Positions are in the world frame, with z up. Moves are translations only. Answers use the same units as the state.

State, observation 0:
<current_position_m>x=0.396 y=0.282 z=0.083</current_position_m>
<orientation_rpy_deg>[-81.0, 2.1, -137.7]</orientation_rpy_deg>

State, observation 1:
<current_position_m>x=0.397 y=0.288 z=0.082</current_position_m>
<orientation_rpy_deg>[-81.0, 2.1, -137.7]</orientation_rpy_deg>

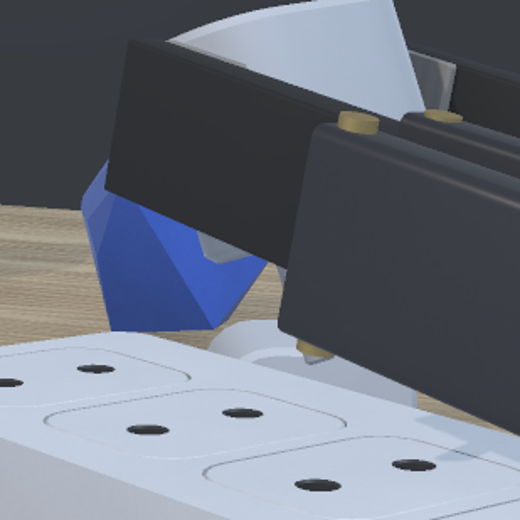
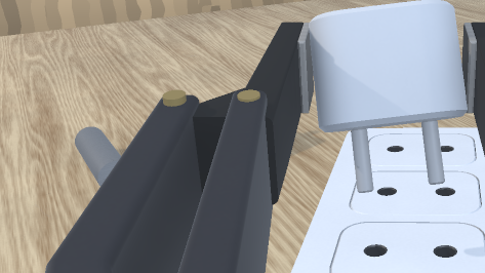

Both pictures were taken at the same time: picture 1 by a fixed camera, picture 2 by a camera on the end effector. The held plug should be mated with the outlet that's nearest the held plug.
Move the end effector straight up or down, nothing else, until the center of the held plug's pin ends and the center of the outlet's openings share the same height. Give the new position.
x=0.397 y=0.288 z=0.063
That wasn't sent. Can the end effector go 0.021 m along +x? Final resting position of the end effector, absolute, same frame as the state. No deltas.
x=0.418 y=0.288 z=0.082
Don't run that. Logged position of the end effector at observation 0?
x=0.396 y=0.282 z=0.083
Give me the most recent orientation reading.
[-81.0, 2.1, -137.7]
